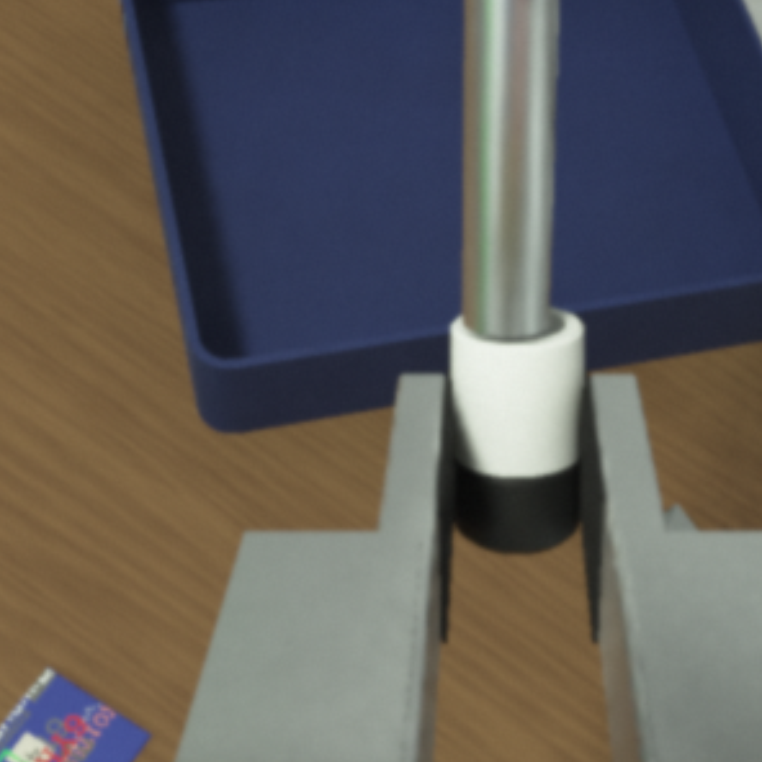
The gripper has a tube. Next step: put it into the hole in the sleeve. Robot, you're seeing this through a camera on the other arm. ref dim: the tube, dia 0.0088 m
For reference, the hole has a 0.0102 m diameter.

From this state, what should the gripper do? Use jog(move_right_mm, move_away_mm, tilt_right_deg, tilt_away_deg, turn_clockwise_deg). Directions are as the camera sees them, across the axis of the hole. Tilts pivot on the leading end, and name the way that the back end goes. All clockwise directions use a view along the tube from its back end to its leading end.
jog(1.2, 3.4, -1, -1, 0)
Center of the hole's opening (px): (517, 324)
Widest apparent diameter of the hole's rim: 97 px
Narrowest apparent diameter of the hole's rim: 32 px
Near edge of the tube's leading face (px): (505, 336)
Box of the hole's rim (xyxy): [468, 308, 566, 340]
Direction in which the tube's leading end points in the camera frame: [-0.02, 0.93, 0.36]
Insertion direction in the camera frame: [0.00, 0.93, 0.38]
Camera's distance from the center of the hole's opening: 14.4 cm
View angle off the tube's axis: 72°
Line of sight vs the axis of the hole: 71°
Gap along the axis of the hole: 1.3 mm
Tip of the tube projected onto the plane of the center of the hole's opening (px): (505, 335)
